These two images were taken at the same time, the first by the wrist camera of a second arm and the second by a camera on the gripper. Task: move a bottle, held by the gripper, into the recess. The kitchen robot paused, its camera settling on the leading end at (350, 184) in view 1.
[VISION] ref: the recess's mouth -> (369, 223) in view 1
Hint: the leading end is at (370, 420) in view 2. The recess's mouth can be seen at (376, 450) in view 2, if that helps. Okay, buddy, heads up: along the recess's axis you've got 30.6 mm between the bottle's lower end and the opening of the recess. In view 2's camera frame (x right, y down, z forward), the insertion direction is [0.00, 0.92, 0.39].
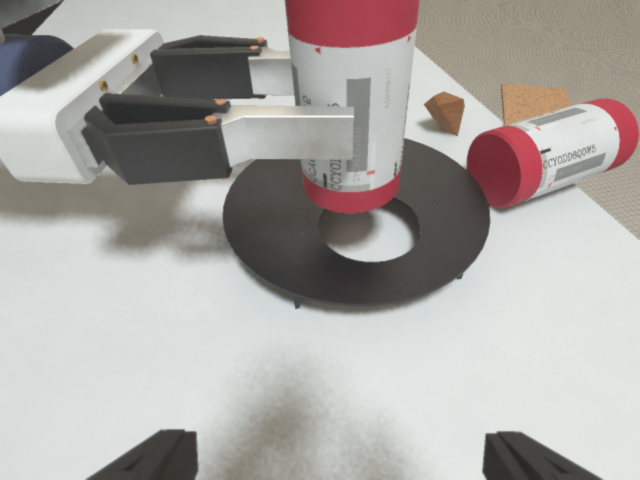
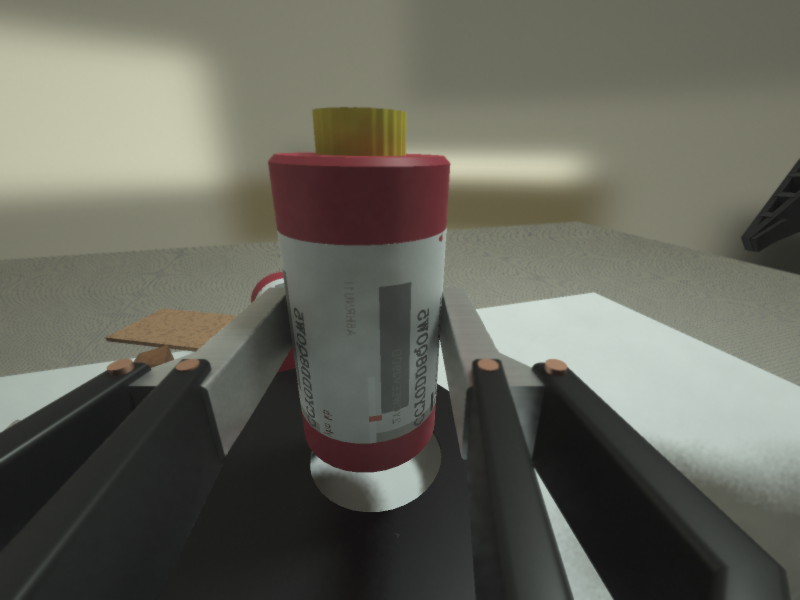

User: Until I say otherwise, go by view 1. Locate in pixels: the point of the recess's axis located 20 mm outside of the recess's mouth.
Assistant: (370, 199)
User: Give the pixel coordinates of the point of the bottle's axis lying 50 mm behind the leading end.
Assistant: (351, 105)
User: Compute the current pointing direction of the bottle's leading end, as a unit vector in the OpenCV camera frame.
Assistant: [0.05, 0.70, 0.71]
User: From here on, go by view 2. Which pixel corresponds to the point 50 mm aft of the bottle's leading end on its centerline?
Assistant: (367, 320)
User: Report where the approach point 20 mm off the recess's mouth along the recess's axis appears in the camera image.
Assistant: (375, 419)
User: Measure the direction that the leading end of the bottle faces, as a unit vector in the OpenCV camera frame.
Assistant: [-0.01, 0.92, 0.40]
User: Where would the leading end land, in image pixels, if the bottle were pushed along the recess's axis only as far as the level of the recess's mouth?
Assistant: (373, 471)
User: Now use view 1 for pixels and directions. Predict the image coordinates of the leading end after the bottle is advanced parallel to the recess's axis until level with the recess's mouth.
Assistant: (349, 222)
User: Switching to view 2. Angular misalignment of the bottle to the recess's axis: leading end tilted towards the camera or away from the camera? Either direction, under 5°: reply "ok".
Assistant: ok
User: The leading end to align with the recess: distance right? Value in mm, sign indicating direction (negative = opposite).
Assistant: 2.2
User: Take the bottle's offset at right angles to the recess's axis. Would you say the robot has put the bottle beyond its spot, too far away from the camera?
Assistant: No
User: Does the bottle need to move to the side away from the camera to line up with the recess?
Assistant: Yes
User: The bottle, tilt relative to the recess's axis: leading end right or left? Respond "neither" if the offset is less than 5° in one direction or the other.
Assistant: neither
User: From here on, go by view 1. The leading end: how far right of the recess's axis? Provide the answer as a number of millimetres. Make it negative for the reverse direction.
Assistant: -12.6
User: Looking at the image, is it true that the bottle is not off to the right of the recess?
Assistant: Yes
